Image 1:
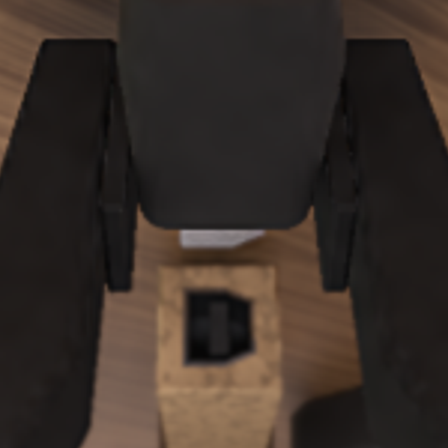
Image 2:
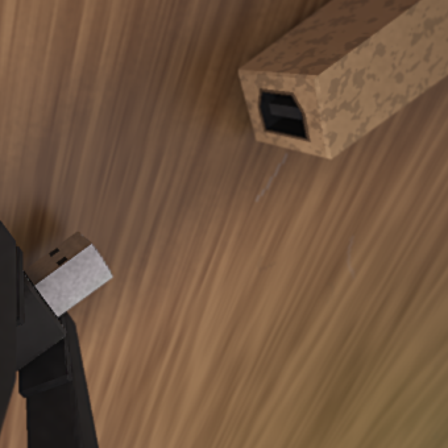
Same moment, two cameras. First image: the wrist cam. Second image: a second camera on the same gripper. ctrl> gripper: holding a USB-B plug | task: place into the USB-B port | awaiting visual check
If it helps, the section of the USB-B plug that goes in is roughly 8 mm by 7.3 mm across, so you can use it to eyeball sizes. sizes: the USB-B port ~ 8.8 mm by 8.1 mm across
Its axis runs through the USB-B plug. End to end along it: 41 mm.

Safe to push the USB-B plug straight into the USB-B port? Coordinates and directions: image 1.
Yes. It's lined up and straight, so slide it straight in.
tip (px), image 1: (222, 205)
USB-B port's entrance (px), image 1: (218, 326)
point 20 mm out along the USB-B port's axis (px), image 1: (220, 273)
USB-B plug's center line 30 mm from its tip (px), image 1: (228, 25)
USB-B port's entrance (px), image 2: (281, 114)
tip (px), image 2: (94, 251)
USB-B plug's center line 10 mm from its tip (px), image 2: (47, 285)
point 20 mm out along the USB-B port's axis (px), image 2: (184, 184)
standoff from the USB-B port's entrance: 39.2 mm
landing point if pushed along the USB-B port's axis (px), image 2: (281, 114)
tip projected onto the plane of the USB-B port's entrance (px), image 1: (218, 326)
